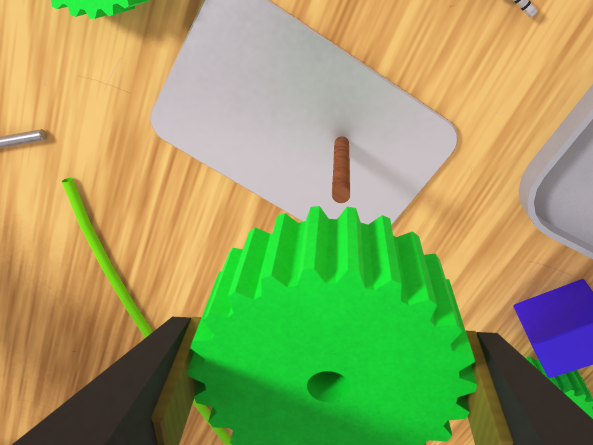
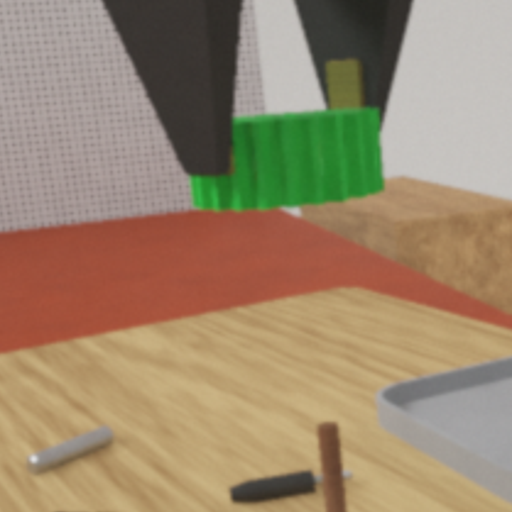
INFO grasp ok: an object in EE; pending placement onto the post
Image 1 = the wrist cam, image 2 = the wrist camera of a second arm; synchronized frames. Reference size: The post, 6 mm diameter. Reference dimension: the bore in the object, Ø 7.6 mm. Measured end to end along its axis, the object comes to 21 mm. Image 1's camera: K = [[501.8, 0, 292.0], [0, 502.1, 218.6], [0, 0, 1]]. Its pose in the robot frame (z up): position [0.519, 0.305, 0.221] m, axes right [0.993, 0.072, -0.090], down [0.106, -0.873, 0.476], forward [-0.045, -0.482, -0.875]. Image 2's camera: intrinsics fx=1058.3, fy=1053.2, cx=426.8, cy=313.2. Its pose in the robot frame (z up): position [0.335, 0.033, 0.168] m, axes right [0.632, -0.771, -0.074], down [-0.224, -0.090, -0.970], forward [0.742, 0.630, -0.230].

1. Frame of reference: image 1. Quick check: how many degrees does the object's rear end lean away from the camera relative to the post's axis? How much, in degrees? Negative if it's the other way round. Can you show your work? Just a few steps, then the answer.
Leading end at (331, 311)
20 mm back along its center line: (328, 383)
If it were straight, that would be at (328, 383)
The difference has a component of 0.1 px away from the camera
At about 4.1 px/mm, that's 0.1 / 4.1 = 0.0 mm
Its rear end leans asin(0.0 / 20) = 0° that way
Answer: 0

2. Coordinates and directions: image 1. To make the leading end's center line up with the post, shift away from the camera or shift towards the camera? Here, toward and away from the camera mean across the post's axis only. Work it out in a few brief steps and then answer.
Image 1: leading end at (331, 311), post at (341, 194)
Image 2: leading end at (289, 196), post at (327, 425)
Let g be the gap along the axis, d the offset away from image 1's camera, and s the offset to the right in image 1
s ≈ -1.9 mm
In image 1 it looks 24.5 mm out along the axis: 0.43 g + 0.9 d + 0.01 s = 24.5
In image 2 it looks 60.4 mm out along the axis: 0.95 g - 0.21 d + 0.24 s = 60.4
Solving: g = 63.4 mm, d = -3.0 mm
Answer: away

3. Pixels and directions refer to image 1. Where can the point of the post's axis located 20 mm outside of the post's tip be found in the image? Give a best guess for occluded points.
(340, 224)

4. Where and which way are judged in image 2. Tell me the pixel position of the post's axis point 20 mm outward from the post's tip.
(320, 355)

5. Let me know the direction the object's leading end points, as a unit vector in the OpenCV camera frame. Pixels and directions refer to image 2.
[0.07, 0.97, 0.23]

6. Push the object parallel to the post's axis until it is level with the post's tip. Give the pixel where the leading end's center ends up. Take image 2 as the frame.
(313, 425)

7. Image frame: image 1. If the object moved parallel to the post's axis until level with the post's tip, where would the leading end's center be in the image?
(335, 185)
